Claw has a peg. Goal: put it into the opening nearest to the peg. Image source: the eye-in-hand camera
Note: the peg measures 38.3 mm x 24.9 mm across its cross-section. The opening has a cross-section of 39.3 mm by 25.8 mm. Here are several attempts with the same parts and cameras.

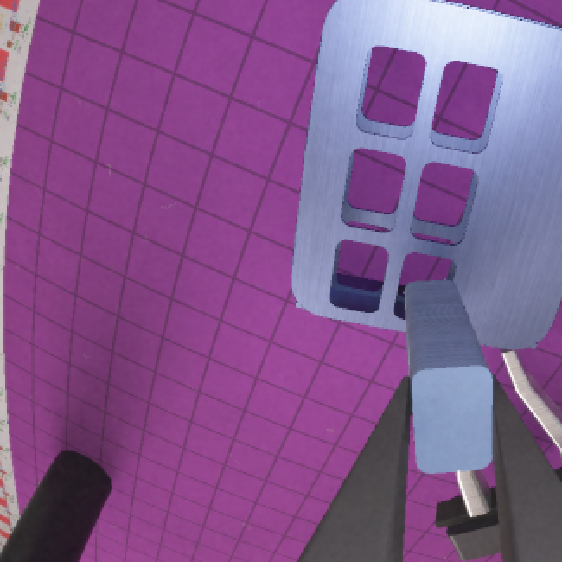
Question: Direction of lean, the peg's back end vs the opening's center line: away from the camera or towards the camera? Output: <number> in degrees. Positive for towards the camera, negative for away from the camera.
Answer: 15
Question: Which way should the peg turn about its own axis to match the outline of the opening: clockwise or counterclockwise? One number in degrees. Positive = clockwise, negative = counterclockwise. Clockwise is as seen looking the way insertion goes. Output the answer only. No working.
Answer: 13
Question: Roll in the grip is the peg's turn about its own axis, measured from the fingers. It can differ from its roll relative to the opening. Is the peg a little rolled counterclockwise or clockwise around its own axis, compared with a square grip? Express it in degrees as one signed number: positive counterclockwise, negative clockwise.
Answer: 1
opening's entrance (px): (424, 289)

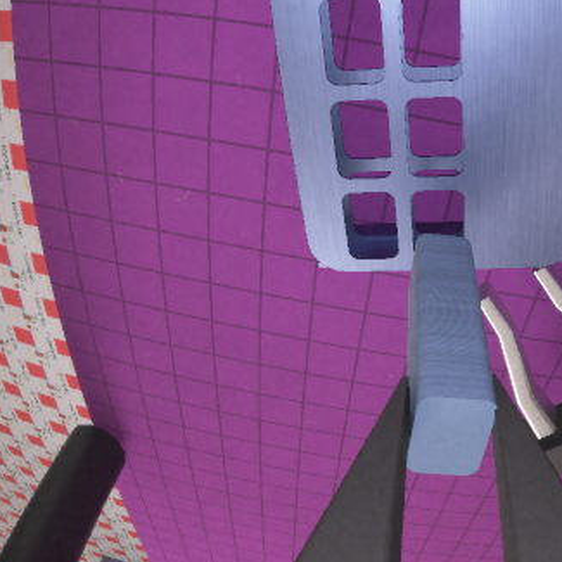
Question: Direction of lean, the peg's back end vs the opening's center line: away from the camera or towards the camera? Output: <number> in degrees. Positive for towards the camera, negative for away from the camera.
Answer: 4
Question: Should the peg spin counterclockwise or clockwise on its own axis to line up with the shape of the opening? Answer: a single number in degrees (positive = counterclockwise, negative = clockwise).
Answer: 10
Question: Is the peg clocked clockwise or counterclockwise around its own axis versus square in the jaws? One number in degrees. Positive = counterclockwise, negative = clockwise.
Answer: -10
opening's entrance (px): (438, 225)
